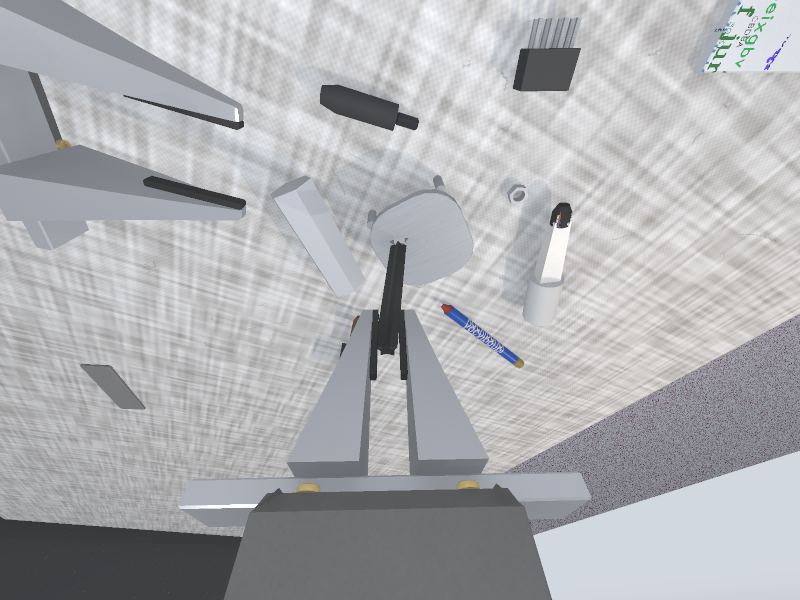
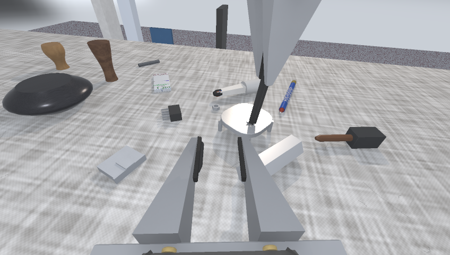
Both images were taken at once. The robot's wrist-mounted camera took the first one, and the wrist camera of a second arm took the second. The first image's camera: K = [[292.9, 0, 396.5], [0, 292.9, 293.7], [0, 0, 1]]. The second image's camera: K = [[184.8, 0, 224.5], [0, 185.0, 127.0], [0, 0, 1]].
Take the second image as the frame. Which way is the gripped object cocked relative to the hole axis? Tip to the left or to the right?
left
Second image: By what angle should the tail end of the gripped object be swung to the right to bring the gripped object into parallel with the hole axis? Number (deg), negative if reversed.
-5
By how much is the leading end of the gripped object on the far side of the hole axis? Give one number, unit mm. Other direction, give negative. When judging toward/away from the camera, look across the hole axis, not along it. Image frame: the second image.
0.7
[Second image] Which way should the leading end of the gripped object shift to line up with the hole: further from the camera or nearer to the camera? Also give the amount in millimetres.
nearer, 0.7 mm
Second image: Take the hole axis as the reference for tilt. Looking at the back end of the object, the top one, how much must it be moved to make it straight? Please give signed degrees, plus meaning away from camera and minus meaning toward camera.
+3°
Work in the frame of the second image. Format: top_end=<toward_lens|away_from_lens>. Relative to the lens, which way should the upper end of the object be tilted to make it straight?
top_end=away_from_lens
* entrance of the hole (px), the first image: (399, 242)
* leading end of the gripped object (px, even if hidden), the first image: (398, 246)
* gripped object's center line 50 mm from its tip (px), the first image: (391, 310)
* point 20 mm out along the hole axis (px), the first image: (400, 262)
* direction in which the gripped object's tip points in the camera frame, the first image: [0.07, -0.68, 0.73]
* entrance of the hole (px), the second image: (250, 124)
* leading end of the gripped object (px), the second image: (251, 122)
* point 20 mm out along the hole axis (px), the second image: (252, 109)
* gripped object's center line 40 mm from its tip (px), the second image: (261, 92)
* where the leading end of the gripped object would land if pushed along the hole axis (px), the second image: (251, 123)
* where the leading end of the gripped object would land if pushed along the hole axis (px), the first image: (398, 245)
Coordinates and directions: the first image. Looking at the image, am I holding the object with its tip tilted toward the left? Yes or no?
No
